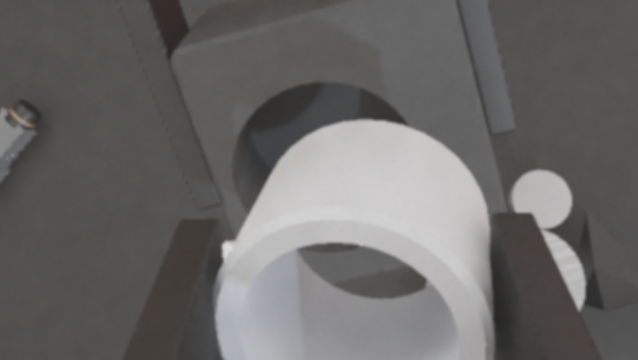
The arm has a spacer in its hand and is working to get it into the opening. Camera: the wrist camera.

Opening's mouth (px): [326, 170]
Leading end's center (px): [372, 224]
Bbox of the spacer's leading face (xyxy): [263, 120, 488, 320]
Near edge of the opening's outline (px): [325, 81]
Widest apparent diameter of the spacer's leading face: 228 px
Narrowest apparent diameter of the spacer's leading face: 195 px
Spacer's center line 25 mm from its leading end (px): [351, 319]
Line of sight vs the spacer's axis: 32.1°
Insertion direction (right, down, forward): [0.02, -0.30, 0.95]
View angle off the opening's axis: 27.0°
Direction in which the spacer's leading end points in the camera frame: [0.17, -0.30, 0.94]
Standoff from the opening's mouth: 29.0 mm
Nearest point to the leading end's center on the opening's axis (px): [322, 246]
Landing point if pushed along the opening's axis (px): [367, 151]

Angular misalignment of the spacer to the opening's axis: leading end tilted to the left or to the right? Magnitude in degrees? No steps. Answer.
Right, 9.0°

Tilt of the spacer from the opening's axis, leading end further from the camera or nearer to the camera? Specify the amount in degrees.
Nearer, 0.5°

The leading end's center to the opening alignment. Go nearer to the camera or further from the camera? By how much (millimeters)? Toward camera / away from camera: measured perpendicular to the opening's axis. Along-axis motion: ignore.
Further, 4.4 mm

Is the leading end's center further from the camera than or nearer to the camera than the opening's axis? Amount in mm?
Nearer, 4.4 mm
